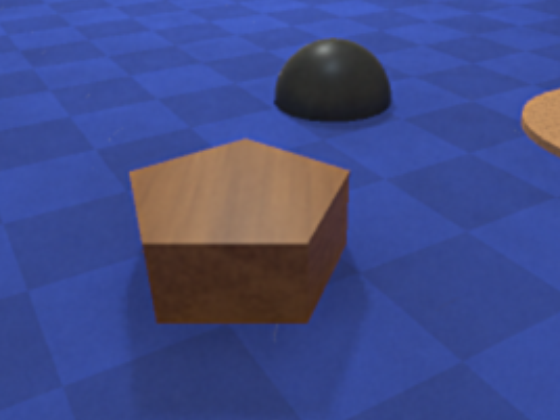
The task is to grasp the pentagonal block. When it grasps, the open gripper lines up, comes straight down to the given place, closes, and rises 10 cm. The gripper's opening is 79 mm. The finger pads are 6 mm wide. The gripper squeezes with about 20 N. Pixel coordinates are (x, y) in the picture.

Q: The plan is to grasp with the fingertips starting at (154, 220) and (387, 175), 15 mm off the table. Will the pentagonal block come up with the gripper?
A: No.
